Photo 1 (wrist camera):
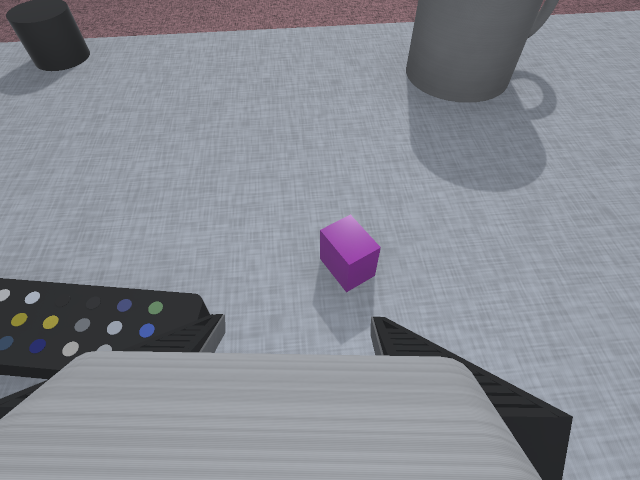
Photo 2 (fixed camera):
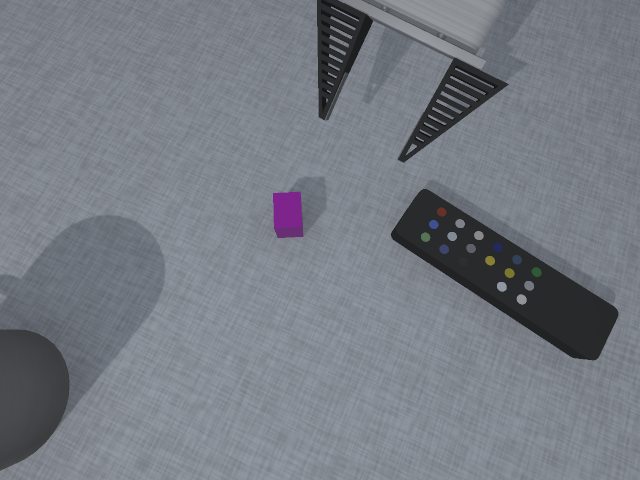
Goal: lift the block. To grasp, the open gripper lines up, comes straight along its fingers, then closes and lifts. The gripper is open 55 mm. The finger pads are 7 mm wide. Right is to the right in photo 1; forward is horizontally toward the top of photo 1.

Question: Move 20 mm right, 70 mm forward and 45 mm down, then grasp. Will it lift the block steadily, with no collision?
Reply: Yes
